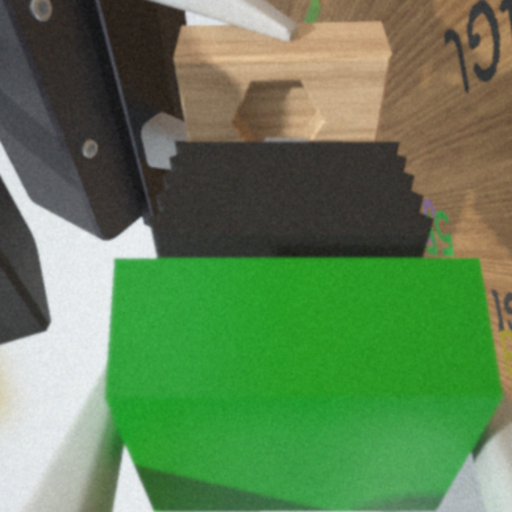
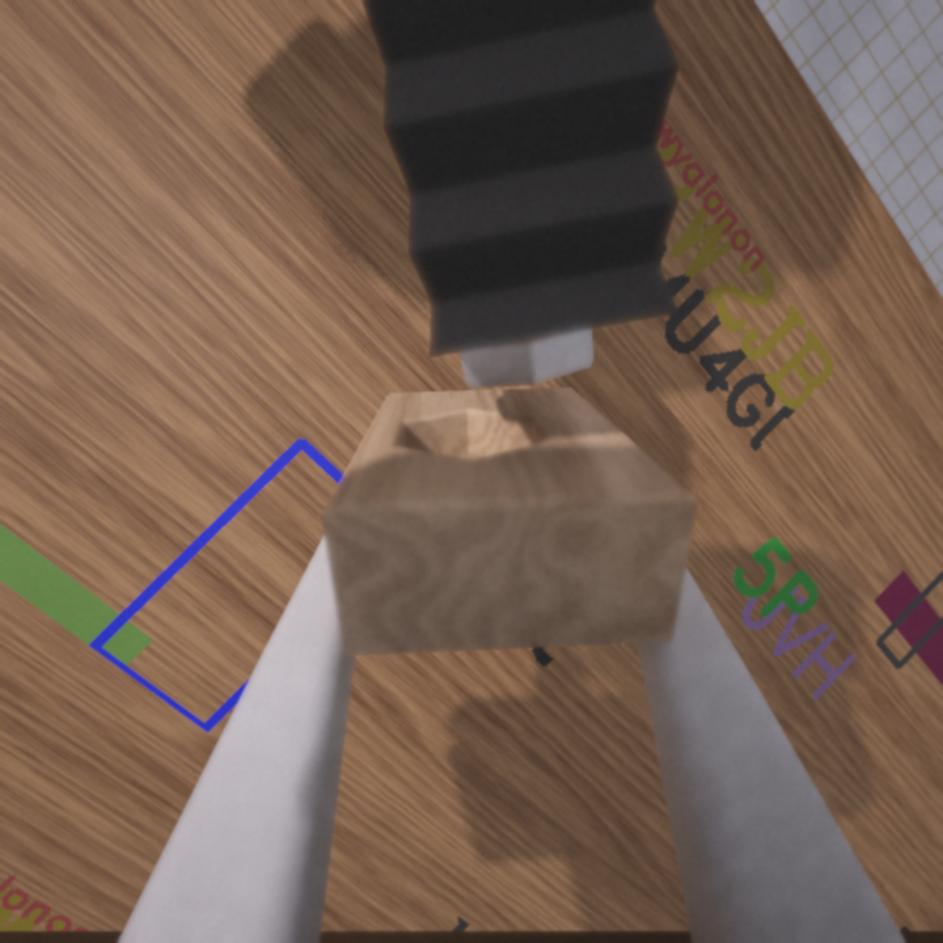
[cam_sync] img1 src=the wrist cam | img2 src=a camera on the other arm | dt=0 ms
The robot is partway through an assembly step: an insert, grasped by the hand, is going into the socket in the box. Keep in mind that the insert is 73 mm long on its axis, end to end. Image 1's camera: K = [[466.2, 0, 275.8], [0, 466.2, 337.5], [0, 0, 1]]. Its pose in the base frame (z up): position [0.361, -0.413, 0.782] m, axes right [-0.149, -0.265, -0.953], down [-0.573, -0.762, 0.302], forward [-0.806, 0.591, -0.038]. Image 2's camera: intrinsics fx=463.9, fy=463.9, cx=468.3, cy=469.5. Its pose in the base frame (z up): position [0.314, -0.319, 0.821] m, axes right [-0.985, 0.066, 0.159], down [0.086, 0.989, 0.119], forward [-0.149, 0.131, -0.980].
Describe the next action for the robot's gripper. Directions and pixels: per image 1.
Tilt the insert's tail end 9° away from the camera, pivoting on its tip. Shift the insert 1.6 mm left and 7.1 mm towards the camera. Then guide it straight in.
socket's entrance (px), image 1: (277, 122)
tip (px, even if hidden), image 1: (285, 168)
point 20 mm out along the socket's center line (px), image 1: (278, 178)
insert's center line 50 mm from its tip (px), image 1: (292, 325)
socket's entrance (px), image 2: (469, 429)
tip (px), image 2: (525, 370)
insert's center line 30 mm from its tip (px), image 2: (487, 69)
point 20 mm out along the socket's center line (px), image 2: (465, 253)
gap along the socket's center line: 6.8 mm
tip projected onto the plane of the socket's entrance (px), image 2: (523, 423)
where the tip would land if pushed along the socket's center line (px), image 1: (285, 151)
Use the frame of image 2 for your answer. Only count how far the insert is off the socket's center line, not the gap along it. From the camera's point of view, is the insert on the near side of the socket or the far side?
The far side.
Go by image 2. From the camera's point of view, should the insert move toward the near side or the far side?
Toward the near side.
